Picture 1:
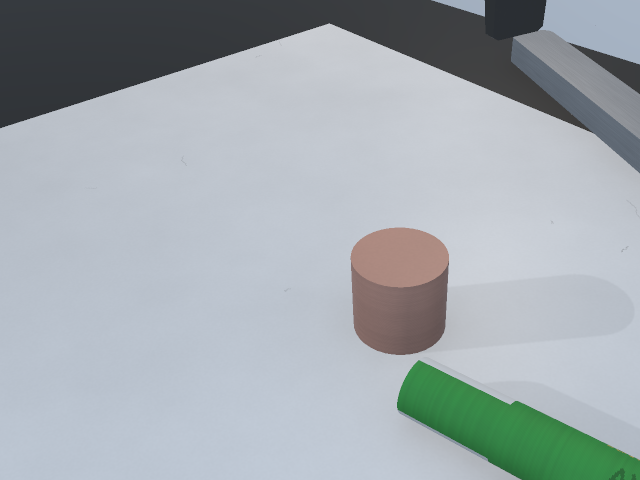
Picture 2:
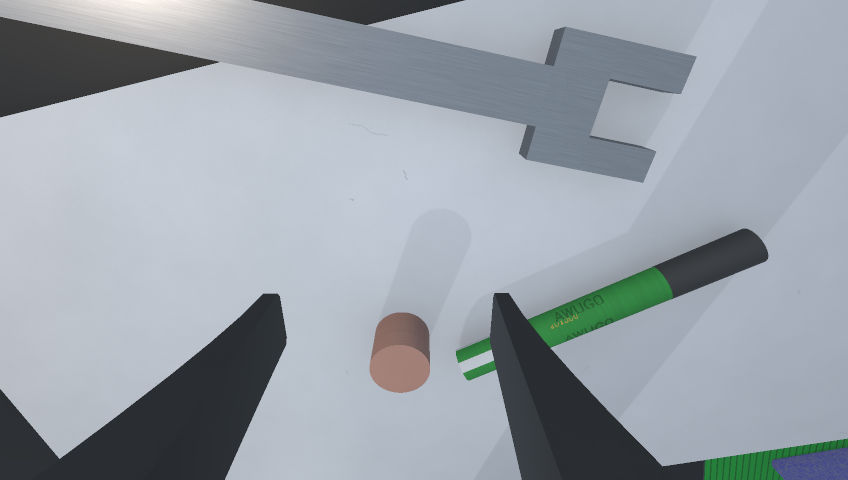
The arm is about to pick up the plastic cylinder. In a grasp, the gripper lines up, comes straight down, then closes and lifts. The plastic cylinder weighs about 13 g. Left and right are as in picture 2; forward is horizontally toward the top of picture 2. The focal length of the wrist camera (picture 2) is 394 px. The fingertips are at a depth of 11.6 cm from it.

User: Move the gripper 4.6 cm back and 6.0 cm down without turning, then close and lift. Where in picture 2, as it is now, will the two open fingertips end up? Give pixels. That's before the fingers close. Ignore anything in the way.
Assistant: (337, 324) and (465, 324)

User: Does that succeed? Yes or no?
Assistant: Yes
